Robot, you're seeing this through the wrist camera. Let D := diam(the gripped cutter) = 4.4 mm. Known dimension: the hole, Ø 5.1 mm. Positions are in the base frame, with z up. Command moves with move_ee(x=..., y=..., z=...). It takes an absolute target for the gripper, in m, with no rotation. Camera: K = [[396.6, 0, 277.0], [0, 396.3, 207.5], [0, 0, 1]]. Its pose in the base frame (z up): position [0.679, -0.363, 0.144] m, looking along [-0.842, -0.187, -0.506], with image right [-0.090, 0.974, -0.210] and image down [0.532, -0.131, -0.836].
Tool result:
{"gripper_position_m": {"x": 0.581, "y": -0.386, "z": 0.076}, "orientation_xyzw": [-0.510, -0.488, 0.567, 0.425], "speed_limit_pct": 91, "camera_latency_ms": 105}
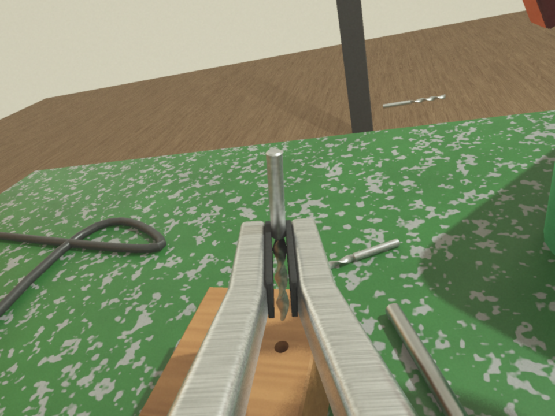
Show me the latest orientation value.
[-0.510, -0.488, 0.567, 0.425]
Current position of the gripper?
{"x": 0.581, "y": -0.386, "z": 0.076}
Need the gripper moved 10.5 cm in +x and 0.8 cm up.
move_ee(x=0.686, y=-0.386, z=0.084)
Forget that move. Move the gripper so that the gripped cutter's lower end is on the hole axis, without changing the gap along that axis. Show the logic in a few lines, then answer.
Now at {"x": 0.581, "y": -0.386, "z": 0.076}
Move by {"x": 0.003, "y": -0.003, "z": 0.000}
x: 0.581 + 0.003 = 0.584
y: -0.386 - 0.003 = -0.389
z: 0.076 + 0.000 = 0.076
Answer: move_ee(x=0.584, y=-0.389, z=0.076)
